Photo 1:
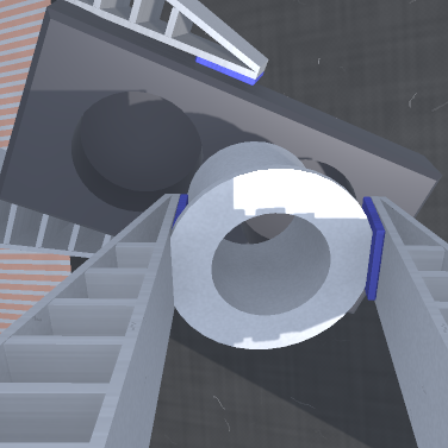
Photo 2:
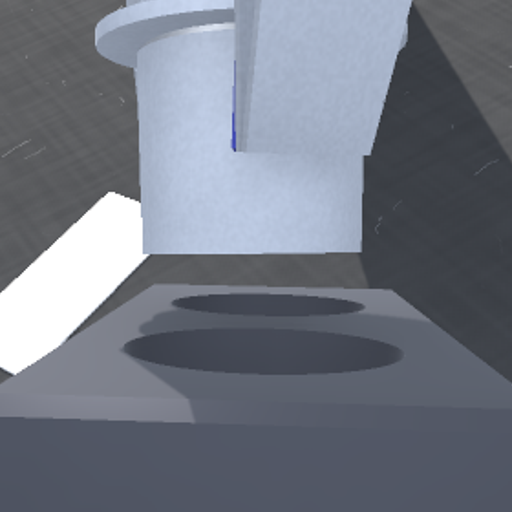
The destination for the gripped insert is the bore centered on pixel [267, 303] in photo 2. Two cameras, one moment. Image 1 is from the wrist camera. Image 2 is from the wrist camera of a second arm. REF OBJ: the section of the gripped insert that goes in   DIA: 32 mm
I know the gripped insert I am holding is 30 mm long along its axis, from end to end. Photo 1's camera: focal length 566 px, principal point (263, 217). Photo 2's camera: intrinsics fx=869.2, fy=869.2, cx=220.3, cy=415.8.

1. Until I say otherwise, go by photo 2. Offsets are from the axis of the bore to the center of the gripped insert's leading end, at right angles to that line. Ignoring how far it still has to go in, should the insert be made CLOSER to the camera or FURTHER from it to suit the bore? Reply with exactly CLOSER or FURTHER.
FURTHER

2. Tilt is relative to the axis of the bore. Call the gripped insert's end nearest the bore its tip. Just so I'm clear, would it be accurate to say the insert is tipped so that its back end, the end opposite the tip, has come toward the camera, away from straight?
No

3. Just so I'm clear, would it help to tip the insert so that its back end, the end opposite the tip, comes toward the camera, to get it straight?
Yes

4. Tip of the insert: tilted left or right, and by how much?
Right by 2°

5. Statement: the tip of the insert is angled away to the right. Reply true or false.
true

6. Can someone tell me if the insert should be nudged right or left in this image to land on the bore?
It should be nudged right.
